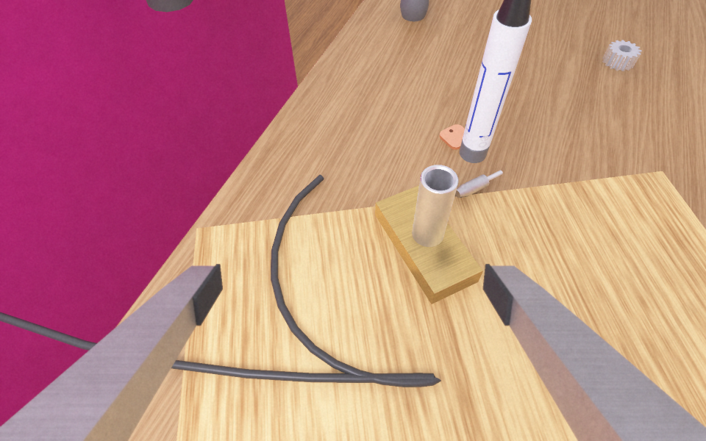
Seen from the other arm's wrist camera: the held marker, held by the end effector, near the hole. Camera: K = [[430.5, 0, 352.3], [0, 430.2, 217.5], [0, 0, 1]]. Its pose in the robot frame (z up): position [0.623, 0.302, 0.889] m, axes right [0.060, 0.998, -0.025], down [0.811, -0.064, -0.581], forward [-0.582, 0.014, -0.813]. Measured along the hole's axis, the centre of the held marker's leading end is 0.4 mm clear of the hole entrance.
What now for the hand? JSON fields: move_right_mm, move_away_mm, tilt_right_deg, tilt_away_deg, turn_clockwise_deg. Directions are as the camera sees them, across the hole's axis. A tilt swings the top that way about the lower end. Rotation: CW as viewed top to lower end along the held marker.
{"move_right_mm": -16.1, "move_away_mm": -26.0, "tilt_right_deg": 0, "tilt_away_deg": 2, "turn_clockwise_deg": 0}
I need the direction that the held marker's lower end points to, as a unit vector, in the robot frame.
[-0.03, 0.01, -1.00]
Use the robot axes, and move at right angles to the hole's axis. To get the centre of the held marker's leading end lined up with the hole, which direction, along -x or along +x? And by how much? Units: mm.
18.3 mm +x
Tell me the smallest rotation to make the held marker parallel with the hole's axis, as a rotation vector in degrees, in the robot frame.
[0, -2, 0]
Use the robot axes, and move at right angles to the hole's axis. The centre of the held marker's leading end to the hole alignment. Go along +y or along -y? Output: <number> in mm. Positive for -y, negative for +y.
+24.5
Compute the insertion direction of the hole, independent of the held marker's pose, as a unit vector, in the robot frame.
[0.00, 0.00, -1.00]
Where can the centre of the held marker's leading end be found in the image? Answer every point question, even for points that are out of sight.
[472, 154]
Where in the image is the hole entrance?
[439, 178]
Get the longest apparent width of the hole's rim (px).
29
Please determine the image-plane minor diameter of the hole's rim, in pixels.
21
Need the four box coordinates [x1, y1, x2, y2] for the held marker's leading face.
[460, 145, 484, 163]
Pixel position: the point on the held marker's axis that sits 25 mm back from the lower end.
[480, 125]
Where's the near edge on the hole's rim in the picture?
[436, 189]
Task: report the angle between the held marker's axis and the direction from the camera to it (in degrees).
44
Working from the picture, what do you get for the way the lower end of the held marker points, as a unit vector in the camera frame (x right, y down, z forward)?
[0.03, 0.56, 0.83]
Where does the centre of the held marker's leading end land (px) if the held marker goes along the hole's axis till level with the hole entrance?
[472, 154]
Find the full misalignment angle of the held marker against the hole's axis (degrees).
2
